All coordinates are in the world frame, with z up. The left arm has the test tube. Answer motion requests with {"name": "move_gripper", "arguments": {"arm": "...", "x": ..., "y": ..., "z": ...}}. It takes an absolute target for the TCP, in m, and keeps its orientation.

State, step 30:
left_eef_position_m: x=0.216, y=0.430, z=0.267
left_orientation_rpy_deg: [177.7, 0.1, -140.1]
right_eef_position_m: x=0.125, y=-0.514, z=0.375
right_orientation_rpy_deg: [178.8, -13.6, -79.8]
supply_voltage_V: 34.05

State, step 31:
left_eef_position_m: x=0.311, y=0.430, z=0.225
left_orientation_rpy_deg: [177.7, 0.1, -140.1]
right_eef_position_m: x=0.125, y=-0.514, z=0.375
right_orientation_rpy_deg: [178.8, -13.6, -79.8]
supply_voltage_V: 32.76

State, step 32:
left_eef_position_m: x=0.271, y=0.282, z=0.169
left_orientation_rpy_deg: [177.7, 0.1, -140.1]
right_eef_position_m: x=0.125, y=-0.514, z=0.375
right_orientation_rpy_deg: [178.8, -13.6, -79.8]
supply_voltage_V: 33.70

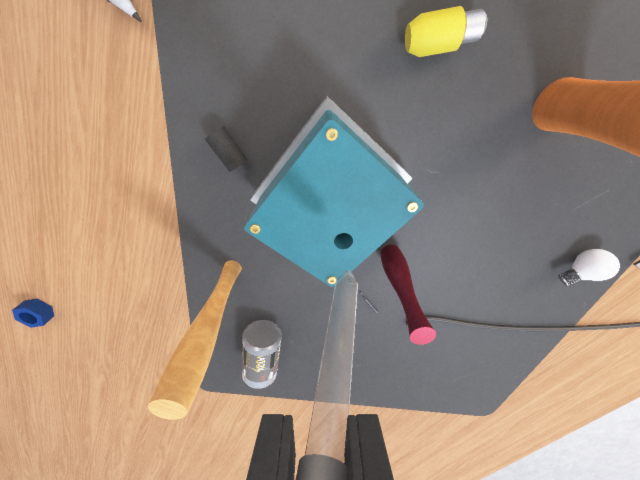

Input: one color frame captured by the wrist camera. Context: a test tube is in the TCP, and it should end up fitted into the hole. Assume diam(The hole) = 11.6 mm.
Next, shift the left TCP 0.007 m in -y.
{"name": "move_gripper", "arguments": {"arm": "left", "x": 0.271, "y": 0.275, "z": 0.169}}
